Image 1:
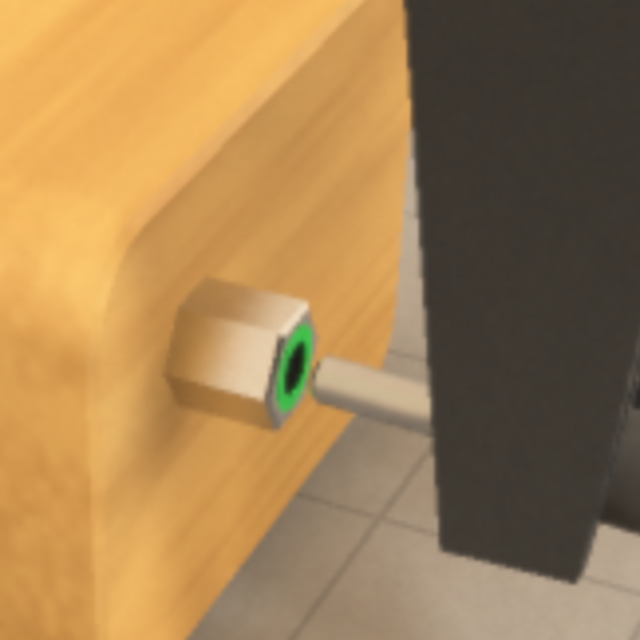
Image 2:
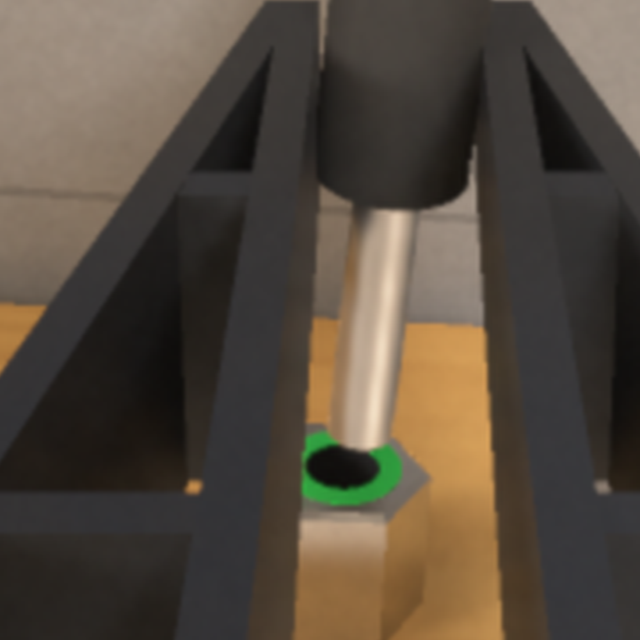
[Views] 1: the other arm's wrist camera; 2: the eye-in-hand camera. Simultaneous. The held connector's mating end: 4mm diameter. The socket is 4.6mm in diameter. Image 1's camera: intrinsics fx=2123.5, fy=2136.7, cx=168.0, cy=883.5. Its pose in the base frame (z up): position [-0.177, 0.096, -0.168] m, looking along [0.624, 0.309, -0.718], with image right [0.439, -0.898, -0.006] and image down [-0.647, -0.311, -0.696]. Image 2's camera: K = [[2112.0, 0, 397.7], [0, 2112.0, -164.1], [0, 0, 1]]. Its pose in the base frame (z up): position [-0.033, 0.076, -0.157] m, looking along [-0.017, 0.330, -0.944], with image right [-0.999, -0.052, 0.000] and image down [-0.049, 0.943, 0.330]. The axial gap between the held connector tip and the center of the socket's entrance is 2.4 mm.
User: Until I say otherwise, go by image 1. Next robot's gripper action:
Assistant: Tilt the held connector's back end 2° farther from the camera, pivoting on its tip. Shift the held connector 1 mm farther from the camera. Then slide it straight in.

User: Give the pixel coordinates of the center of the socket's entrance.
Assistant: (294, 368)

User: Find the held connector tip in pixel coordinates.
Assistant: (317, 376)

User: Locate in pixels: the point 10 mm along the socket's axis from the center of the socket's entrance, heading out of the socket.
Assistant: (406, 397)

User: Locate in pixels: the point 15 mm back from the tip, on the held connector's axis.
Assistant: (485, 426)

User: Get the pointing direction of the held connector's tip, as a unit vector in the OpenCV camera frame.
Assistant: [-0.87, -0.35, 0.34]

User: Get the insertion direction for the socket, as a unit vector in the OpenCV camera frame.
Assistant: [-0.90, -0.31, 0.31]

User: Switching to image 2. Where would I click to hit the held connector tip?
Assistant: (359, 437)

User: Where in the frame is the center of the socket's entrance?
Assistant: (342, 467)

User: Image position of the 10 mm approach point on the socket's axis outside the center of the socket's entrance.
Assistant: (349, 324)

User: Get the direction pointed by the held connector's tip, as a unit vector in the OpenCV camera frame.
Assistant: [-0.11, 0.94, 0.33]

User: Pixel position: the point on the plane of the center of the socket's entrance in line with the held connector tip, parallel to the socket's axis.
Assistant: (357, 471)

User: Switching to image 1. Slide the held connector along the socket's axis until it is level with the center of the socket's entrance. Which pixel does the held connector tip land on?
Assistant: (290, 369)

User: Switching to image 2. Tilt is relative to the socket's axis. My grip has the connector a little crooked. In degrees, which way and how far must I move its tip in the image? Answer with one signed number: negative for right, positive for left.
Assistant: -3°
